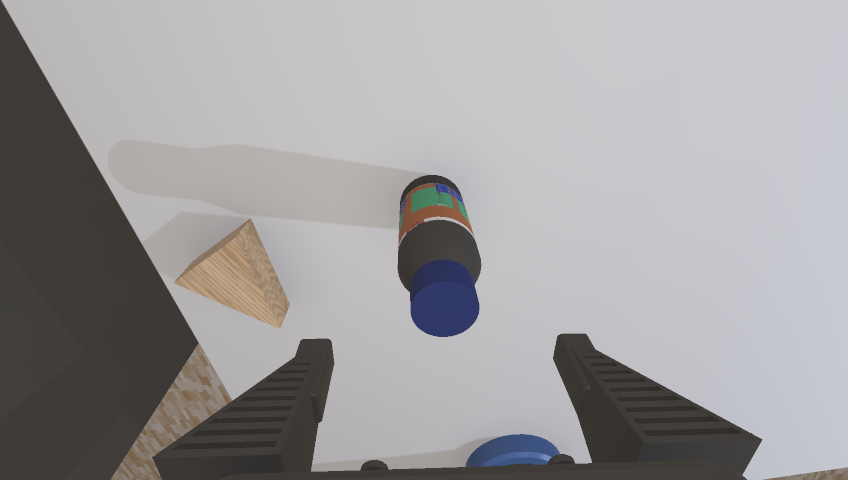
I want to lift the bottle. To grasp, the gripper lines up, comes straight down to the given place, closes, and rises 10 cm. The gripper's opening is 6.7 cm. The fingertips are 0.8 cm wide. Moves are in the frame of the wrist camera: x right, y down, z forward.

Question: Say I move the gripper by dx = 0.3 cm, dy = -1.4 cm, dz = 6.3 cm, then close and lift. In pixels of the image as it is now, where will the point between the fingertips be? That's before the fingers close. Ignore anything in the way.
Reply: (443, 282)

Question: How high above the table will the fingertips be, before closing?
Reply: 8.7 cm

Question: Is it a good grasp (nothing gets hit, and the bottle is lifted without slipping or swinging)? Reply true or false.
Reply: true
